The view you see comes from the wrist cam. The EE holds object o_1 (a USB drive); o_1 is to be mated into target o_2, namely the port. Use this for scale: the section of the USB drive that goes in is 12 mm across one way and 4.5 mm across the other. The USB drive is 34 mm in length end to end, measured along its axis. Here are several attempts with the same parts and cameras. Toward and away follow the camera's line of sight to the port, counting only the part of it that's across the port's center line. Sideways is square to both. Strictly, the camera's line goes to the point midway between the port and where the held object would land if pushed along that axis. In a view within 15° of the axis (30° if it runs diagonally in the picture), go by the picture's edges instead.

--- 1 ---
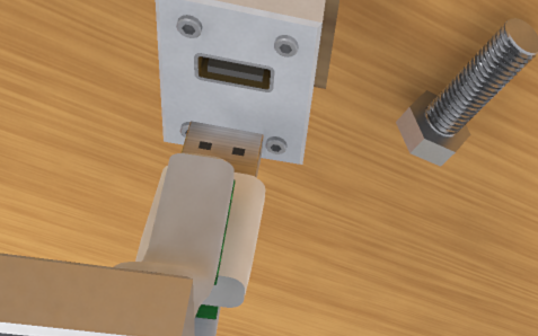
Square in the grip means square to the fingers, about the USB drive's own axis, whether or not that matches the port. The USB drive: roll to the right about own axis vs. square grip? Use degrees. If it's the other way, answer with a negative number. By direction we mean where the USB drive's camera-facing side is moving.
0

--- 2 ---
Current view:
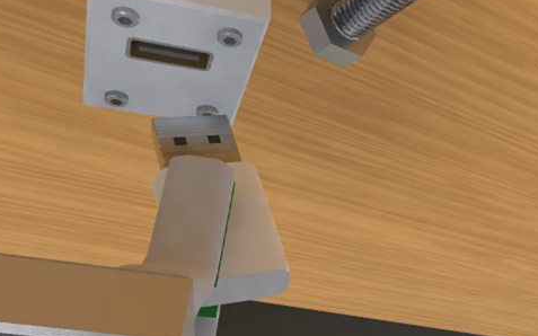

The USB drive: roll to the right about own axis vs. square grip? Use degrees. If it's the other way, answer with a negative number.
4

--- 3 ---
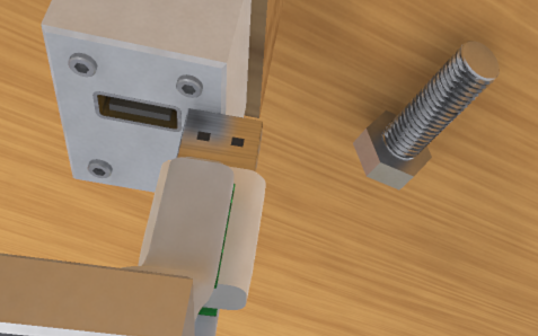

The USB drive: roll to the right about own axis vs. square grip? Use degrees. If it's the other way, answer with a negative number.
0

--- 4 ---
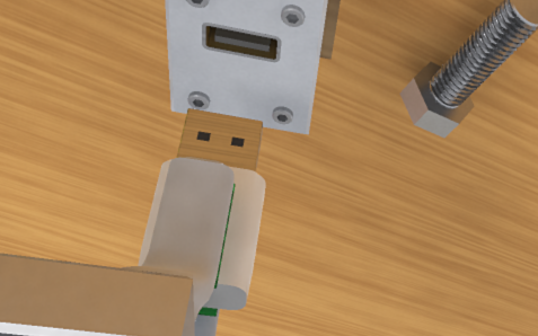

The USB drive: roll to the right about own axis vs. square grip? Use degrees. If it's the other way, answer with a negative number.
0

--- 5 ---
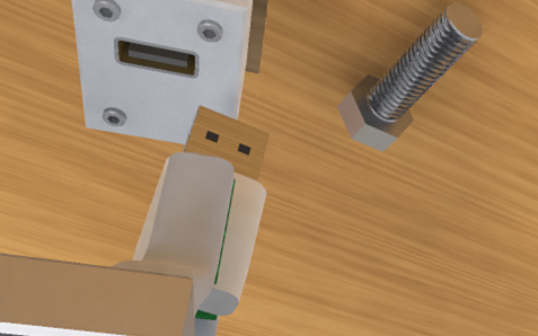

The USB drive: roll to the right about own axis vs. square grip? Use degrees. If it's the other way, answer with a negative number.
15

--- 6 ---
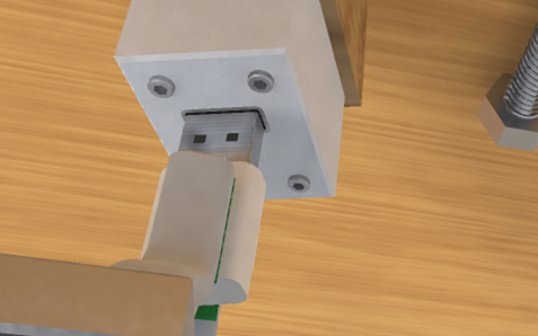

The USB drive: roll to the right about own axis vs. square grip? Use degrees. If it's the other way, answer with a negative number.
-19

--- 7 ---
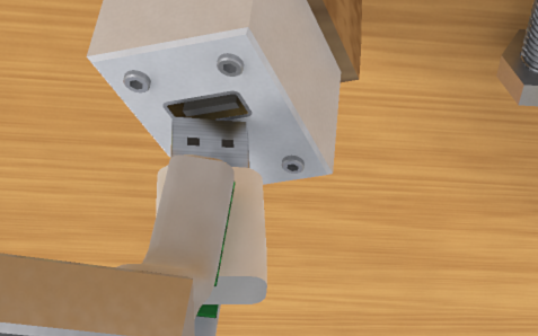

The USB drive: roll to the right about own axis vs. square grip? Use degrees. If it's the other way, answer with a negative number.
1

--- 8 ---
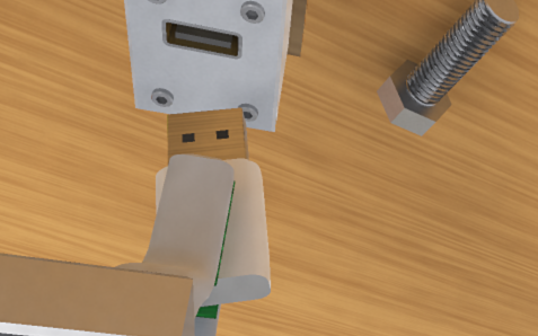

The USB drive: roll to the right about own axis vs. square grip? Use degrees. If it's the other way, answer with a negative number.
-11
